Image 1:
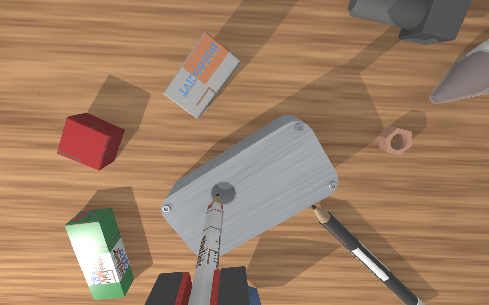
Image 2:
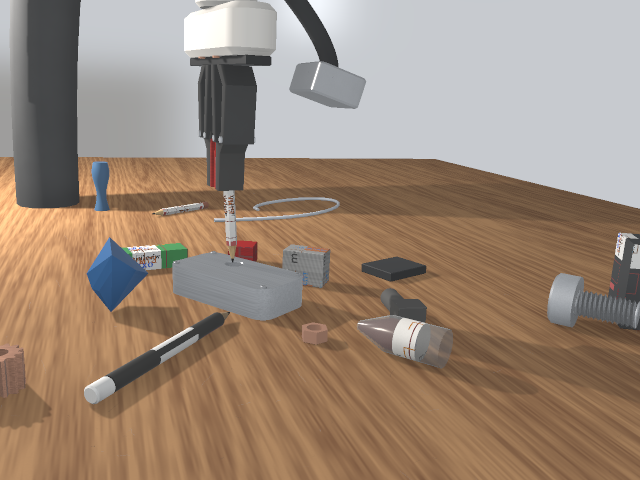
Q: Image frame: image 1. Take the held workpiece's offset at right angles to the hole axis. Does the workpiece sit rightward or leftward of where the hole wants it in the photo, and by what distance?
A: Leftward, 3 mm
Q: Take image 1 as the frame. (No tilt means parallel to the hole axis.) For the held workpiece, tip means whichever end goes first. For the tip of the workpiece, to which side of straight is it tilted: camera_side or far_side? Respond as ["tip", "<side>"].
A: ["tip", "camera_side"]
